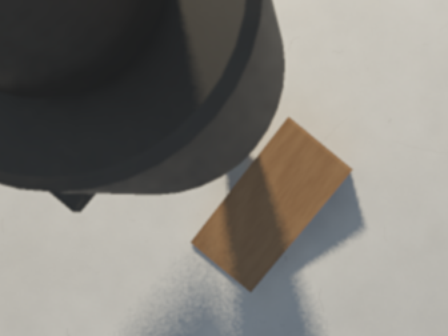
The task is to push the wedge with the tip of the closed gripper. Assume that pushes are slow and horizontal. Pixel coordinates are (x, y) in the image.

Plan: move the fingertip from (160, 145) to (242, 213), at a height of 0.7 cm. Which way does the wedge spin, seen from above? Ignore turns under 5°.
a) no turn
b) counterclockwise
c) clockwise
b

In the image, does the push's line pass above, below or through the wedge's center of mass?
Below it

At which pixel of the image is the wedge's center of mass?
(282, 191)

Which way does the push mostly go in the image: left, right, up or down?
right
